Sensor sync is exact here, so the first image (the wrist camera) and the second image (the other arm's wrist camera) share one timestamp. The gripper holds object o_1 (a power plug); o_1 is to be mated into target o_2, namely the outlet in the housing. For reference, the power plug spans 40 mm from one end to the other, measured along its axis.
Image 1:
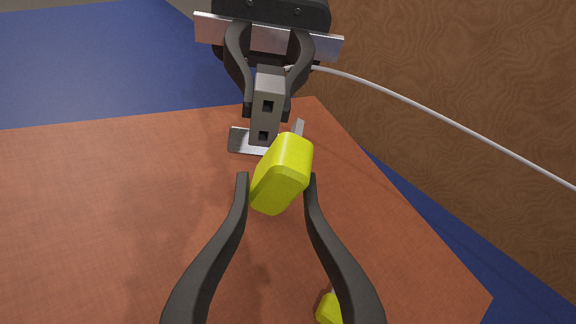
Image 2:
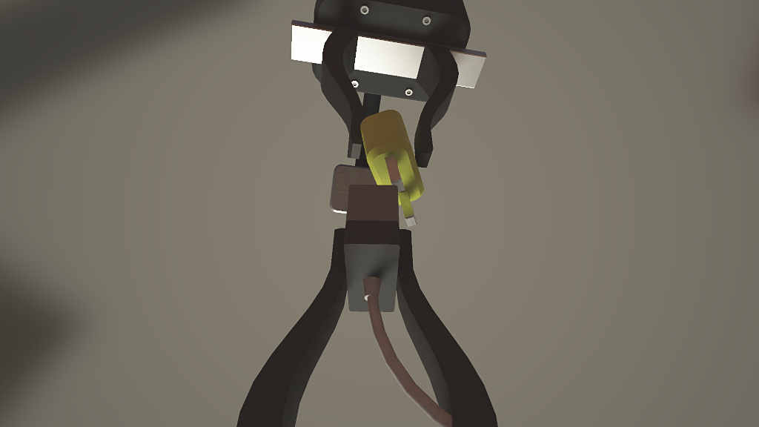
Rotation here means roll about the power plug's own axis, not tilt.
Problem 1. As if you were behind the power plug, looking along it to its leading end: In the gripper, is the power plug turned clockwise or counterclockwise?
clockwise
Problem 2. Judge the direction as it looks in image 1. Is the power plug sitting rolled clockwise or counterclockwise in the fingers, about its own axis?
clockwise
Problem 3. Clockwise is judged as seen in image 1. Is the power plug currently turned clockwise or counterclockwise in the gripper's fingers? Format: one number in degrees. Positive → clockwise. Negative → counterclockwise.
26
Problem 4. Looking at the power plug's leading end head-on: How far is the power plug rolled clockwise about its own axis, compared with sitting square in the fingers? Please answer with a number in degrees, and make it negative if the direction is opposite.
-26
